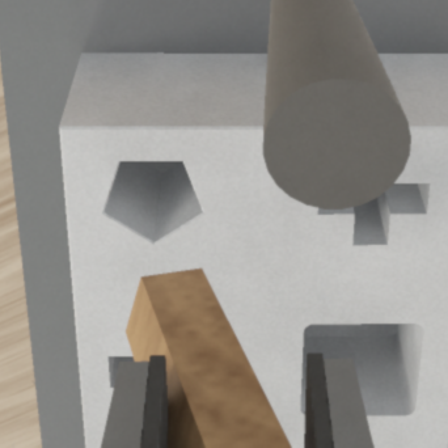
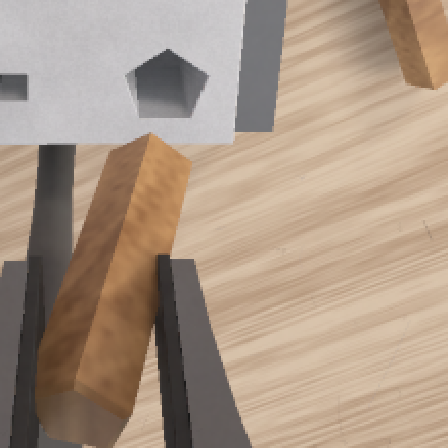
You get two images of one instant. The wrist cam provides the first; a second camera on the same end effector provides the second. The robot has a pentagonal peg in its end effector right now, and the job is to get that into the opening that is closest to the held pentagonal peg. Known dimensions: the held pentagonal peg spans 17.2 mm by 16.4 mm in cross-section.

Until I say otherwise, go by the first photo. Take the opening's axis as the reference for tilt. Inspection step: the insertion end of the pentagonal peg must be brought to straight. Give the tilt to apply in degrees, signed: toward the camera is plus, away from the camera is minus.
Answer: 9.6°
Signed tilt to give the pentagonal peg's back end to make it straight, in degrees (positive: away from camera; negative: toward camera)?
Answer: +9.6°
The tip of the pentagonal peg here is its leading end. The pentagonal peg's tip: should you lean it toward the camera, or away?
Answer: toward
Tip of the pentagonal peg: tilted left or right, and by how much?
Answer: Left by 13.1°
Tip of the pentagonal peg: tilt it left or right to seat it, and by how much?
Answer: Right by 13.1°
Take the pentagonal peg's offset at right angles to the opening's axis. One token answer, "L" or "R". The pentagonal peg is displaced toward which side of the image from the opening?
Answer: R
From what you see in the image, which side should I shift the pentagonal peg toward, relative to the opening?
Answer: The left
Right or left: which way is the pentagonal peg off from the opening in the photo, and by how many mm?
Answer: Right, 5.6 mm
